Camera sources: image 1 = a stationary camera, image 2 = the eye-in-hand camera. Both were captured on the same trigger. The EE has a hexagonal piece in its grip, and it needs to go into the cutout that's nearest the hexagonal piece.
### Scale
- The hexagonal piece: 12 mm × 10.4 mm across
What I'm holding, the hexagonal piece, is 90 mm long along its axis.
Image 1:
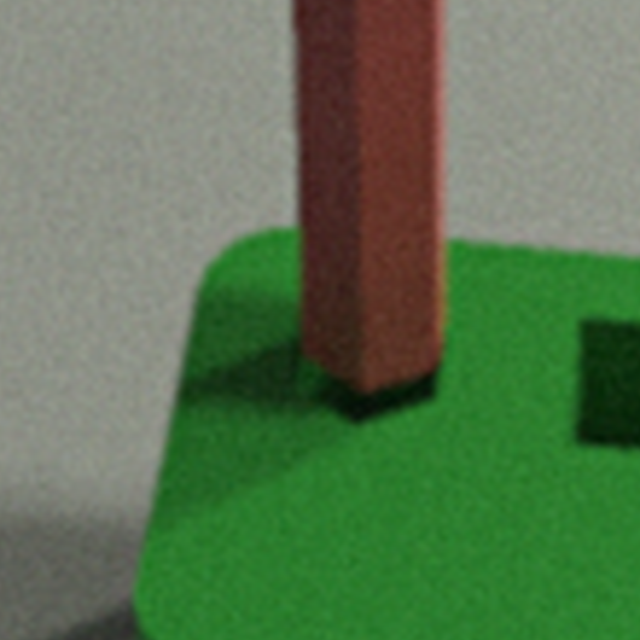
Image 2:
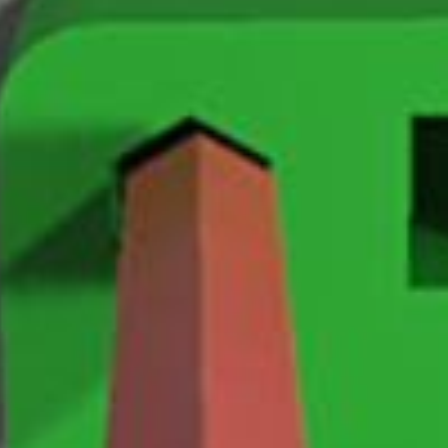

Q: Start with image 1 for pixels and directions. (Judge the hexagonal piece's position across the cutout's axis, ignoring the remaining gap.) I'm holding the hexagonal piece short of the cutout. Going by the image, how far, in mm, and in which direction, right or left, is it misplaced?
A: 0.6 mm, right
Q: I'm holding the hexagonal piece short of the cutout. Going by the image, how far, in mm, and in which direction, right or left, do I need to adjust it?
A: 0.6 mm, left
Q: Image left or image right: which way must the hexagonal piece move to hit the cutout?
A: Image left
